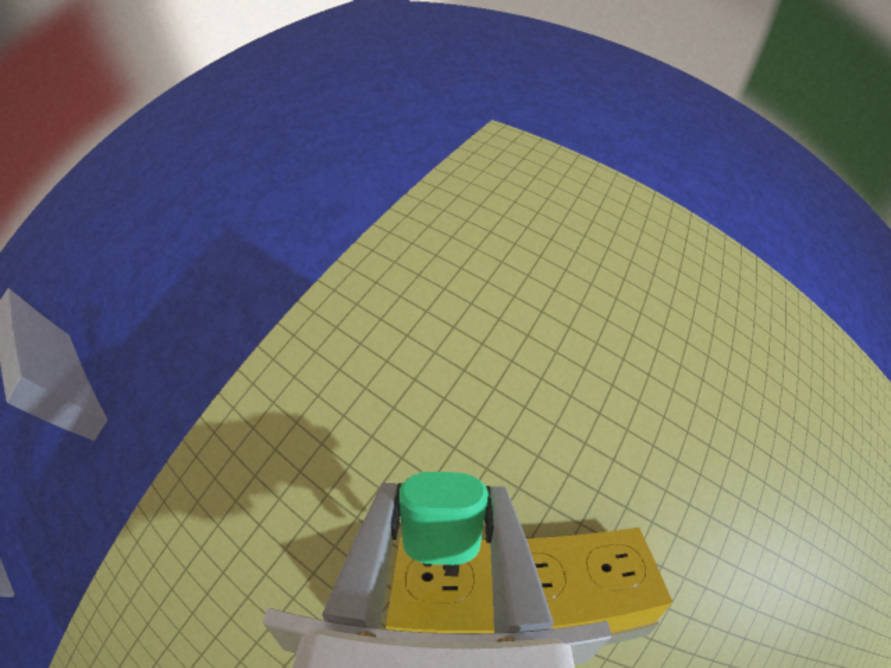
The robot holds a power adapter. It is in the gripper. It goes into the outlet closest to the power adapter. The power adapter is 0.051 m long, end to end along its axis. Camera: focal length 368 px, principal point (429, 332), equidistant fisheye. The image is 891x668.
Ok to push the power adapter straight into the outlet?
Yes. It's lined up and straight, so guide it straight in.
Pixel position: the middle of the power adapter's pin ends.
(440, 564)
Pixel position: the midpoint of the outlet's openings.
(439, 577)
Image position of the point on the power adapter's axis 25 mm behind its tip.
(441, 531)
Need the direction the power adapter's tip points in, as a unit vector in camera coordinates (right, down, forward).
[-0.01, 0.94, 0.34]
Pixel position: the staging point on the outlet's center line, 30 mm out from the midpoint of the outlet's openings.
(441, 541)
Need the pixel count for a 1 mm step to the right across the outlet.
2.1
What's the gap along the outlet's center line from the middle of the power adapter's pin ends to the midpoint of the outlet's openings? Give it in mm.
12.1 mm
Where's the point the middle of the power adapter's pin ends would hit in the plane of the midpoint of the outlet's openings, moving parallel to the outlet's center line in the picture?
(439, 577)
